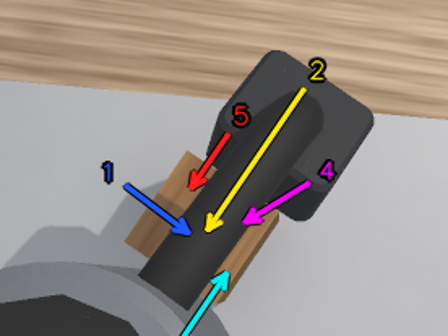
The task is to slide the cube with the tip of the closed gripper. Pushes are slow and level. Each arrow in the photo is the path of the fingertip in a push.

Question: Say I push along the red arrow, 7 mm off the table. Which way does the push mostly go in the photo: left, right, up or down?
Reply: down

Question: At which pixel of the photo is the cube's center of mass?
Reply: (206, 230)

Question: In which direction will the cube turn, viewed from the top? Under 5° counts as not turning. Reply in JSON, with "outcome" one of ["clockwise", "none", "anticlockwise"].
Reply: {"outcome": "anticlockwise"}
